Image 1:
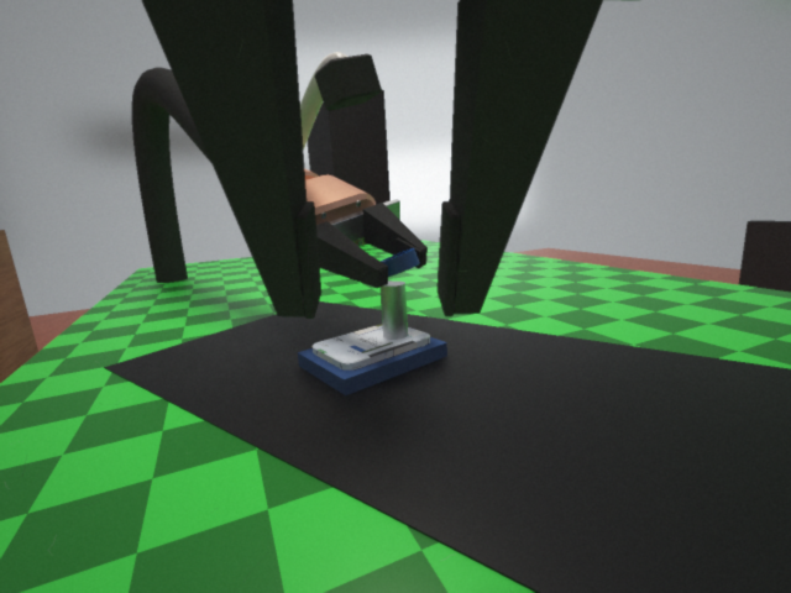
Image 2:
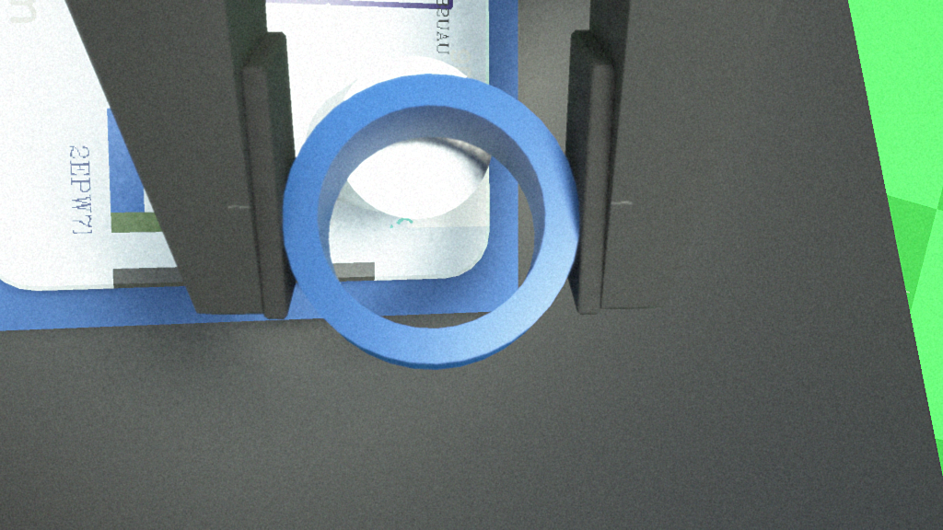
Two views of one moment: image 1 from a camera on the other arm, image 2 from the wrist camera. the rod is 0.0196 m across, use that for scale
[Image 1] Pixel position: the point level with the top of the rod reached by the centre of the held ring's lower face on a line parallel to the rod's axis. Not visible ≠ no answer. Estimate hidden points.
(401, 285)
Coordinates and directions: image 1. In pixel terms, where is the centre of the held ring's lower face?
(400, 270)
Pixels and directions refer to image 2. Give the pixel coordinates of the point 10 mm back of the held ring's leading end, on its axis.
(431, 217)
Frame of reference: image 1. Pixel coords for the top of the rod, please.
(392, 283)
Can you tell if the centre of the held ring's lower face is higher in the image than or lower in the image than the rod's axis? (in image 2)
lower
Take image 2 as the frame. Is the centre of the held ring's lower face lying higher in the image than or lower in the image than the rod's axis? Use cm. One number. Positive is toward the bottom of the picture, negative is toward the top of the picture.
+1.13
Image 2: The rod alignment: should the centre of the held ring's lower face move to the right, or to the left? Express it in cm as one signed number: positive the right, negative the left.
+0.04
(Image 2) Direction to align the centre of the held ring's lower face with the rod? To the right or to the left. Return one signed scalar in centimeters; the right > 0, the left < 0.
+0.04
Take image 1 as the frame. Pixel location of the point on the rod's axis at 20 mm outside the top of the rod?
(390, 257)
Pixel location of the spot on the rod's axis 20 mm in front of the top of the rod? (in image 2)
(453, 131)
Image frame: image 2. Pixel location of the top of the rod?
(416, 138)
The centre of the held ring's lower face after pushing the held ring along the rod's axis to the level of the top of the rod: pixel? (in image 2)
(413, 230)
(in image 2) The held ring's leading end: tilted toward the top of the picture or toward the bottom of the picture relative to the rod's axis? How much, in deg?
down, 14°
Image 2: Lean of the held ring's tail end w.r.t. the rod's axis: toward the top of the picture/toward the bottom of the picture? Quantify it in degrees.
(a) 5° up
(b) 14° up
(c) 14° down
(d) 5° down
b
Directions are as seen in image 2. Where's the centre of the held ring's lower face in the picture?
(432, 235)
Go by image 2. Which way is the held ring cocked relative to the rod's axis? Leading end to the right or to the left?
right
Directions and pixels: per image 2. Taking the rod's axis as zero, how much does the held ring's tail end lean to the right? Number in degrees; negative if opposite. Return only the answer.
-12
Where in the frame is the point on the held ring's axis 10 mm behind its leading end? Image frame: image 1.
(395, 258)
